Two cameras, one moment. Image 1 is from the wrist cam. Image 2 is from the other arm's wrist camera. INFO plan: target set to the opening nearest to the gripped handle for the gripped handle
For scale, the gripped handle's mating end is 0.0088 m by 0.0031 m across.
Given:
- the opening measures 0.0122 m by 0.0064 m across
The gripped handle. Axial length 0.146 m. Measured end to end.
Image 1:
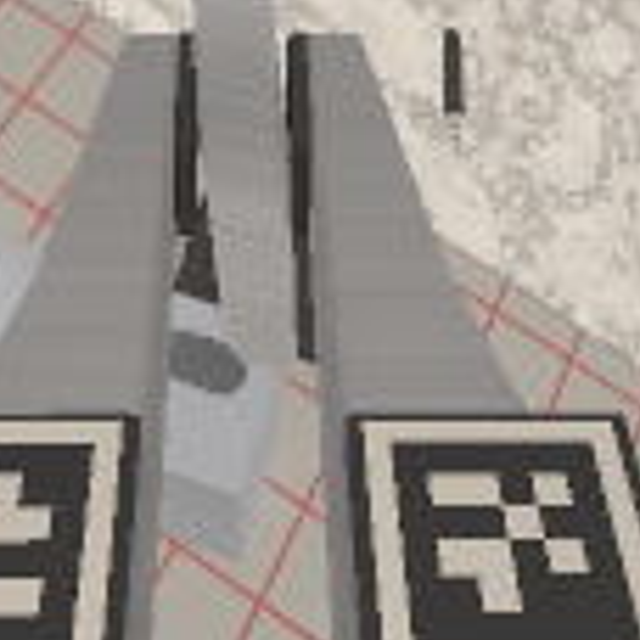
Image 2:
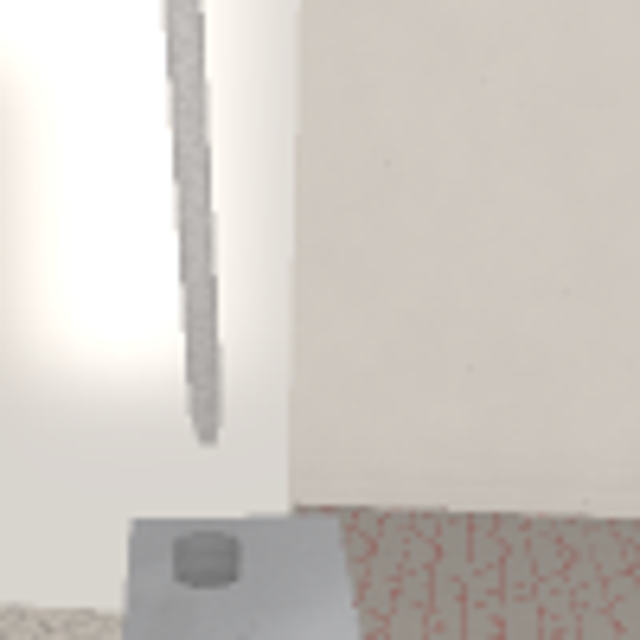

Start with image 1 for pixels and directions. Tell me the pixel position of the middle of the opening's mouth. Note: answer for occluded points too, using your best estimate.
(202, 361)
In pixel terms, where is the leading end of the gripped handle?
(262, 360)
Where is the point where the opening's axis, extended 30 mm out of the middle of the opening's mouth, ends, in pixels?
(196, 270)
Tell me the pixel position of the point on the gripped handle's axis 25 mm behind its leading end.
(254, 268)
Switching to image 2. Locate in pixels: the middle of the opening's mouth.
(206, 558)
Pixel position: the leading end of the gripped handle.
(207, 434)
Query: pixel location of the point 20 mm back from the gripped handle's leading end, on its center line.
(195, 220)
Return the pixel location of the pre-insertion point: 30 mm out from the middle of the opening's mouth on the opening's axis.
(201, 229)
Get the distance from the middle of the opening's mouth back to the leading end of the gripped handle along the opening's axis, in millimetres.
9.1
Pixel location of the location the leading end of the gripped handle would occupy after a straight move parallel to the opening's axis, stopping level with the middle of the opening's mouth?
(208, 522)
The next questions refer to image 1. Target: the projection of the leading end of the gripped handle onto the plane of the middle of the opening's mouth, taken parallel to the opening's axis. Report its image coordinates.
(261, 384)
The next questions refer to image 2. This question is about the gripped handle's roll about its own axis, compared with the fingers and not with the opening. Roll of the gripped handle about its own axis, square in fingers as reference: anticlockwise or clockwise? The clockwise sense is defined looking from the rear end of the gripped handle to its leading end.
clockwise
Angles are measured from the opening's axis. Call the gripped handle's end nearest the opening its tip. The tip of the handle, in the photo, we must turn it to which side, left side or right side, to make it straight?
left
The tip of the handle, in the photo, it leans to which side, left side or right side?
right
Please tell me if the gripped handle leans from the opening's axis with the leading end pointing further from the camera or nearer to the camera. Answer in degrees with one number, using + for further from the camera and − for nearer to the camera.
3
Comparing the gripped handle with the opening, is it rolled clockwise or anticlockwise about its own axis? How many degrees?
0°
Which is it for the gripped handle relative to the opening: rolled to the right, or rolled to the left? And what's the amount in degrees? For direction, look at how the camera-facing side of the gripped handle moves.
0°
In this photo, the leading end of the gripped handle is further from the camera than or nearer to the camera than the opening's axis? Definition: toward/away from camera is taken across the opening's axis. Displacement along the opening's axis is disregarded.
further
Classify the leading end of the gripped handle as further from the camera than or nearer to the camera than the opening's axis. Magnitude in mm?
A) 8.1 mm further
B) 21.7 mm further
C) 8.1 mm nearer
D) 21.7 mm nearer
A
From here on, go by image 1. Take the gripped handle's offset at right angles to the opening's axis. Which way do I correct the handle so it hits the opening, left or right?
left
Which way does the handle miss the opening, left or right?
right
